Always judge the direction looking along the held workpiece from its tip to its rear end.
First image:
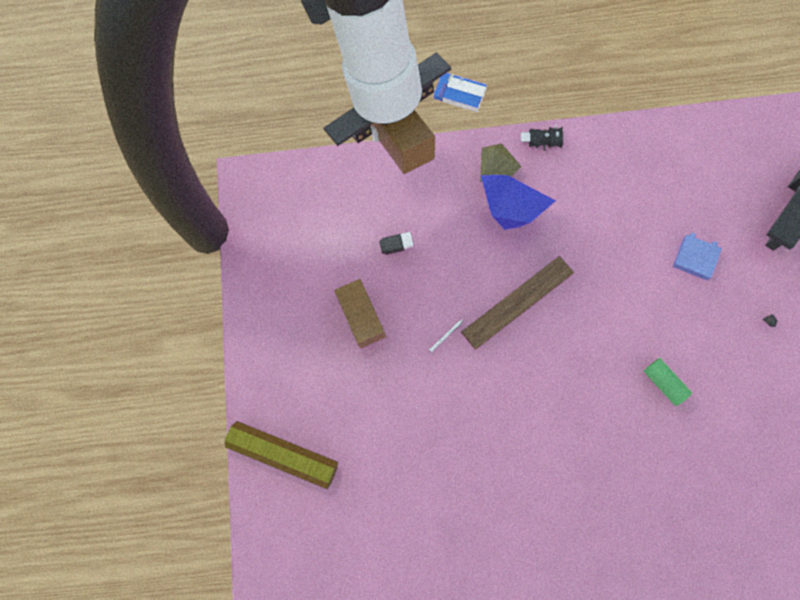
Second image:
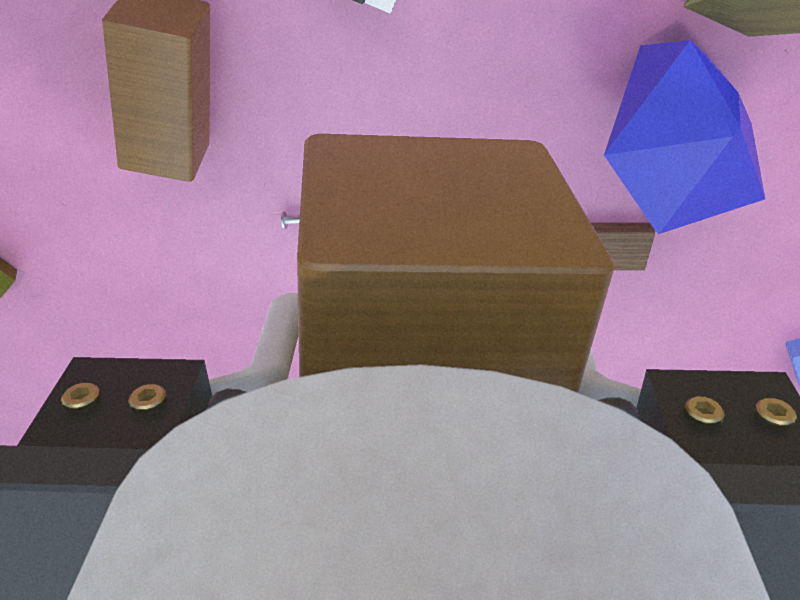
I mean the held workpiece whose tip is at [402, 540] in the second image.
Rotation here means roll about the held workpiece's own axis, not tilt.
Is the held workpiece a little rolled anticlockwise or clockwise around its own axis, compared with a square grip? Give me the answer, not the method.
Clockwise
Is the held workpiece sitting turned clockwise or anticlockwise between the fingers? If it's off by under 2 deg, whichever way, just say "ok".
Clockwise
